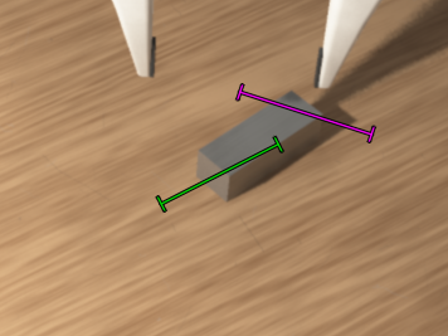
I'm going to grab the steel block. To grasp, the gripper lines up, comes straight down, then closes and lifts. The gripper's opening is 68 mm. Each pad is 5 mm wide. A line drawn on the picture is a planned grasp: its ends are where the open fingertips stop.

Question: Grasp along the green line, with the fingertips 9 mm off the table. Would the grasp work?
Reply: No
